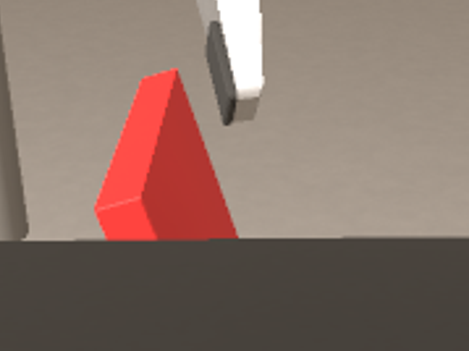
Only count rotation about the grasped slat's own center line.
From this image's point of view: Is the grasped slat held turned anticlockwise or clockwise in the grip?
Anticlockwise
